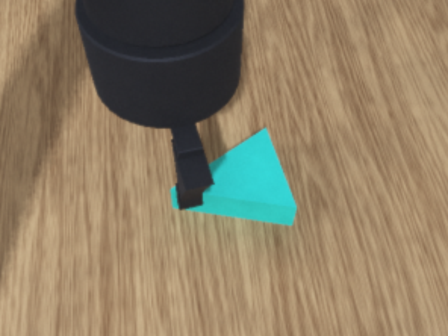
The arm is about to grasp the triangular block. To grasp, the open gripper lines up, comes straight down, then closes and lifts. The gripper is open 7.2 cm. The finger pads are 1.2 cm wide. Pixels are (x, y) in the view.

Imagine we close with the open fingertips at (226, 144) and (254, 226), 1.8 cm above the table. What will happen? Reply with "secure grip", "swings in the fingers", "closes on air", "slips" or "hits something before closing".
secure grip
